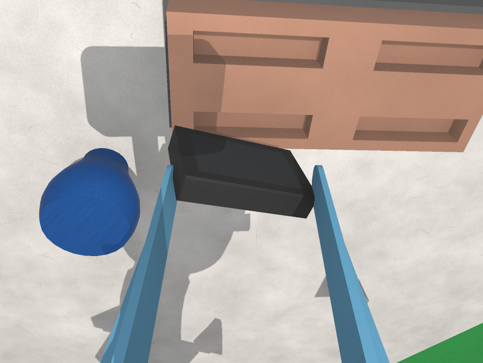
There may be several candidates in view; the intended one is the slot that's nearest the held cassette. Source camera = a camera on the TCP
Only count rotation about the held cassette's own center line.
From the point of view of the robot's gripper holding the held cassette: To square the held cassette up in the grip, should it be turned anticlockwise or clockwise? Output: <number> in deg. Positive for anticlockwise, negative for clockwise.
21.3
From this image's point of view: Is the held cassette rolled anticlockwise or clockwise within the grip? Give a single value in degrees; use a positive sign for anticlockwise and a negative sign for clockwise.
-21.3
